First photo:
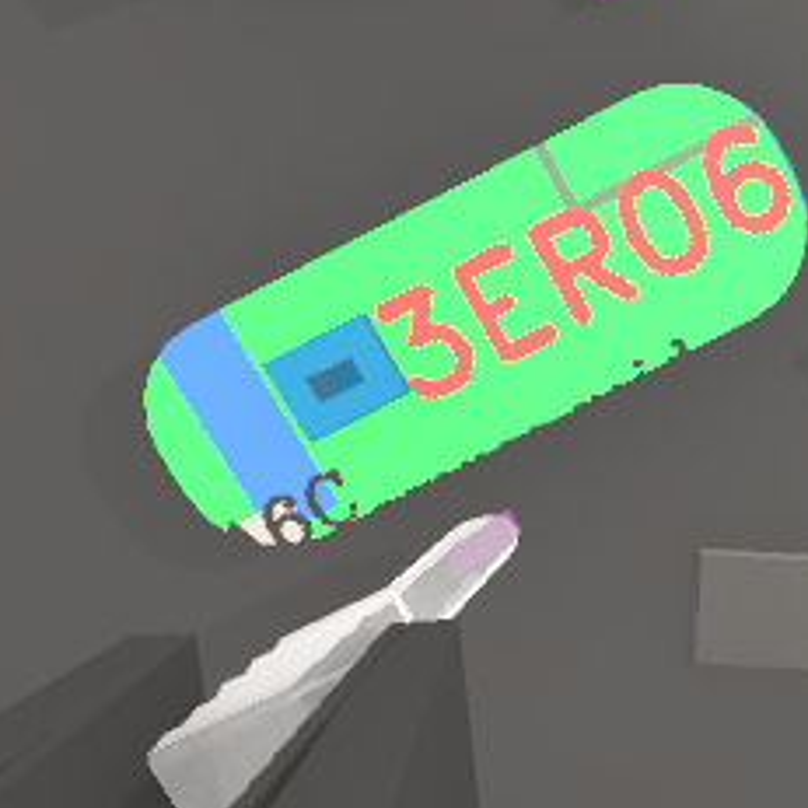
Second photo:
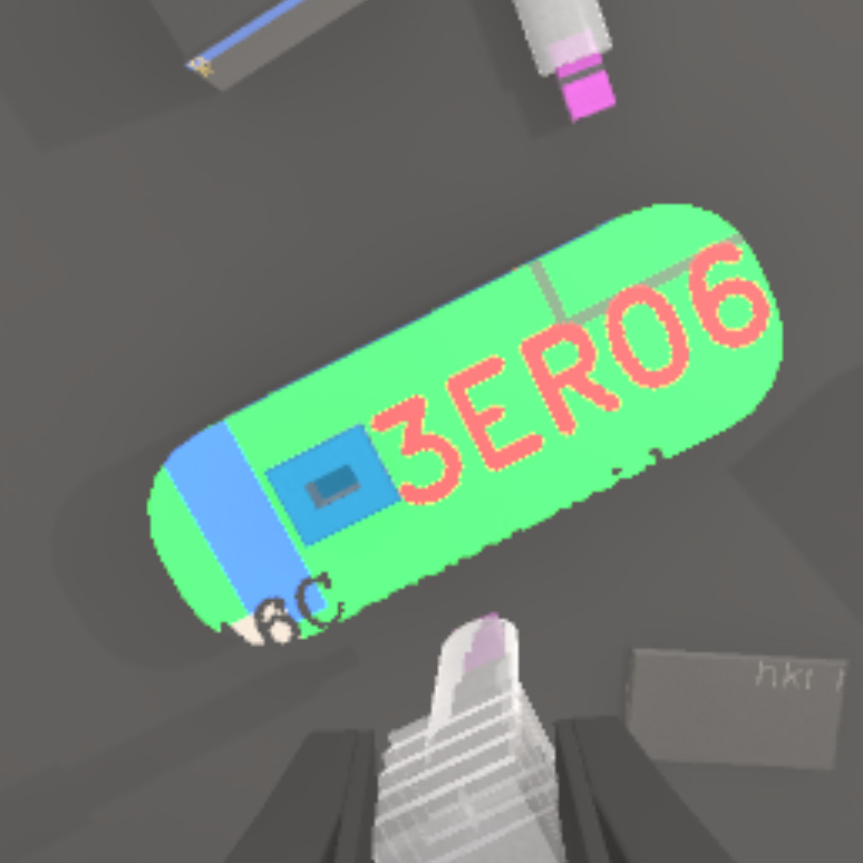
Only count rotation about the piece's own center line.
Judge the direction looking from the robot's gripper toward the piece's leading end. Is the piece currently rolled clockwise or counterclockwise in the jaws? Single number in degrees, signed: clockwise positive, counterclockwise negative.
-24
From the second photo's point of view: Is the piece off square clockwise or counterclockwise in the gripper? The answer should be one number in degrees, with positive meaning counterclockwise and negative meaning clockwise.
24
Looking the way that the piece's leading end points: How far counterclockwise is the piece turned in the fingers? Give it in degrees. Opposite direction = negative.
24
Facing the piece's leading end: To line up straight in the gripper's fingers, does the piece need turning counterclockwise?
yes
